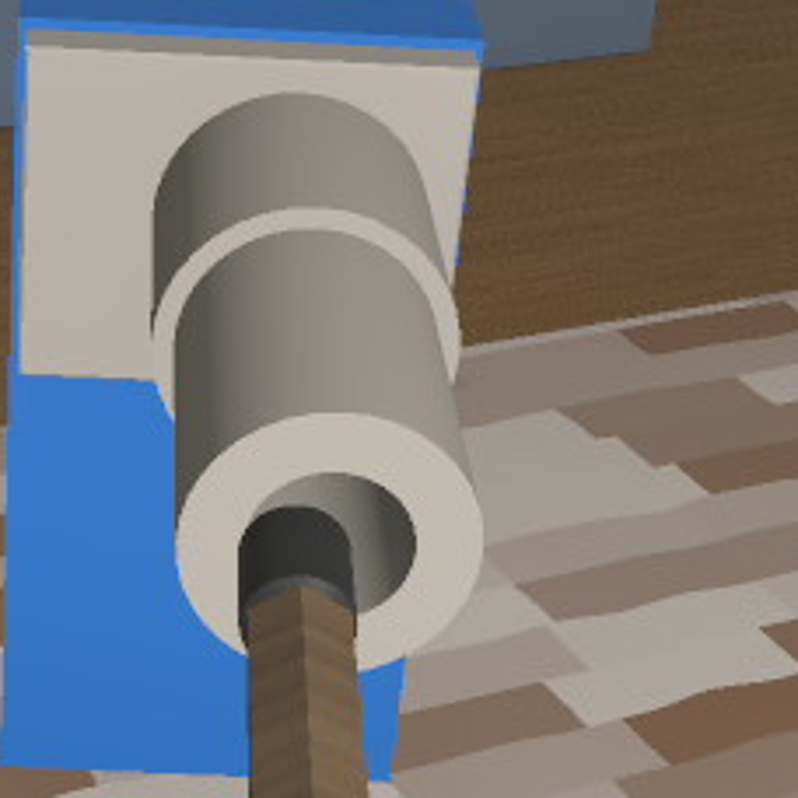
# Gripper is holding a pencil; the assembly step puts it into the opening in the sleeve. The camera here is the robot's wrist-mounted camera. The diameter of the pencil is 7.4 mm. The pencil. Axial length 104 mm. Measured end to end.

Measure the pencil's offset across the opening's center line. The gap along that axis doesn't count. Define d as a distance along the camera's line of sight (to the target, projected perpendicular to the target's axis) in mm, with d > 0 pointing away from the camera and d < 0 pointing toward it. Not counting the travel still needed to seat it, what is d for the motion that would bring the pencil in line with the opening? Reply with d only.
15.9

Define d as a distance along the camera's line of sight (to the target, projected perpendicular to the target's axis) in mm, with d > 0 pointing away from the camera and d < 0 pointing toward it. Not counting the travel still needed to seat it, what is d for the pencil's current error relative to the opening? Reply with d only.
-15.9

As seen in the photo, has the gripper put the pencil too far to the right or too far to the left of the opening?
It has put it too far to the left.
